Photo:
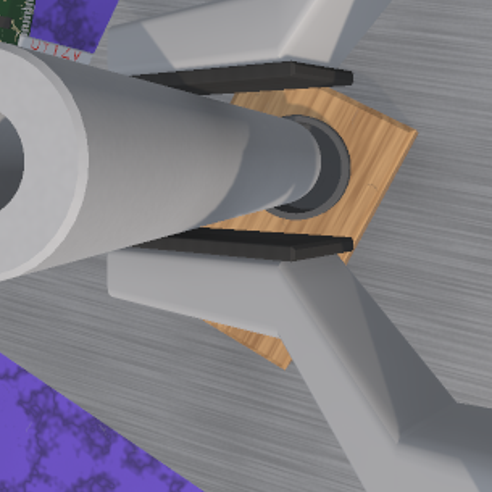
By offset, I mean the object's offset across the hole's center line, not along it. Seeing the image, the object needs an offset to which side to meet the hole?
The right
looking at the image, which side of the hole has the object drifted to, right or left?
left
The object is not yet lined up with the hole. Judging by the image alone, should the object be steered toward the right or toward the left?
Toward the right
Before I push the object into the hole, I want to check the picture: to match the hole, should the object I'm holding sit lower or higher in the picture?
lower
